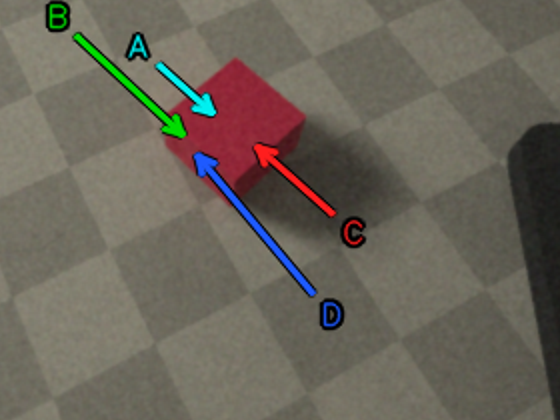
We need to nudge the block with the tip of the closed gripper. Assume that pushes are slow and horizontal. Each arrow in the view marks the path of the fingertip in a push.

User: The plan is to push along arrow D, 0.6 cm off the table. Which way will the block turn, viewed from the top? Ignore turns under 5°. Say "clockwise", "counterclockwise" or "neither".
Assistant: clockwise
